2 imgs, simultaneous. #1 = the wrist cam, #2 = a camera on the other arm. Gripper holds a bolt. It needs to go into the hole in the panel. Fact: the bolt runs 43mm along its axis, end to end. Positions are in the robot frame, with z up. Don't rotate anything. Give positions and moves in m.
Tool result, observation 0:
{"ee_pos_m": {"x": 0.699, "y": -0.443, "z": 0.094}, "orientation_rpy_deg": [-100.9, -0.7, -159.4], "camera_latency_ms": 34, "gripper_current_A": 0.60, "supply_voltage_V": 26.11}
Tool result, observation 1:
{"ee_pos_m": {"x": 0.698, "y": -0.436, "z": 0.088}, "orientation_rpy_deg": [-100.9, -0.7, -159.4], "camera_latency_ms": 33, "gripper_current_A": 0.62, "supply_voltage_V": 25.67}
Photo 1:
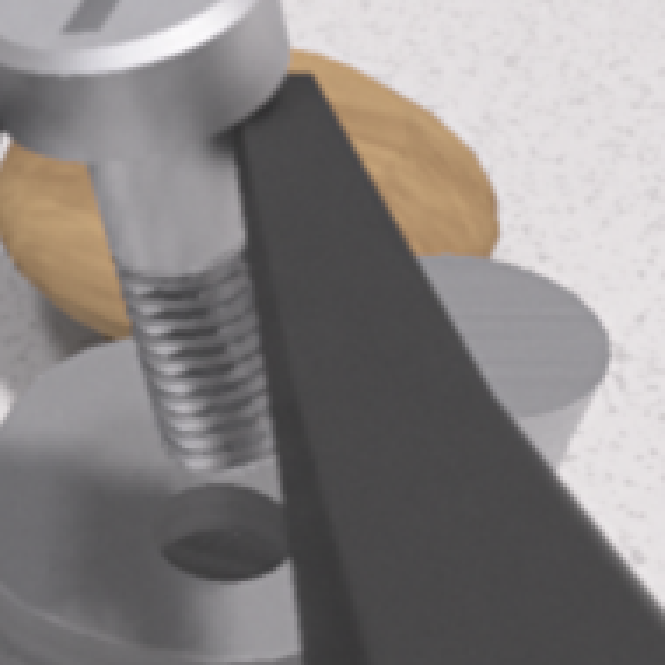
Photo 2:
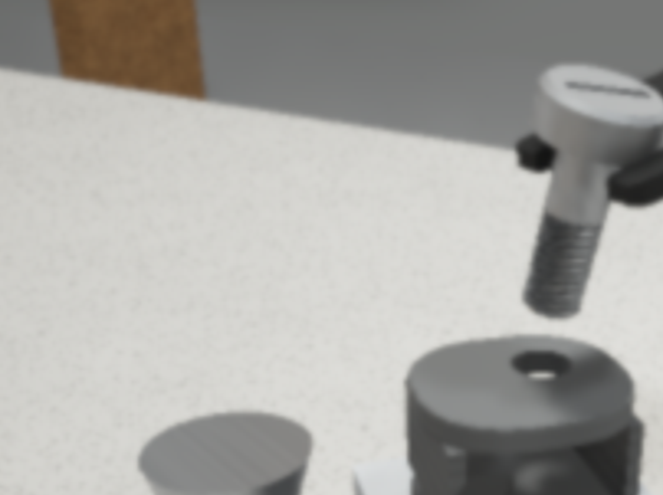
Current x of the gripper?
0.698
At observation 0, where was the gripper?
{"x": 0.699, "y": -0.443, "z": 0.094}
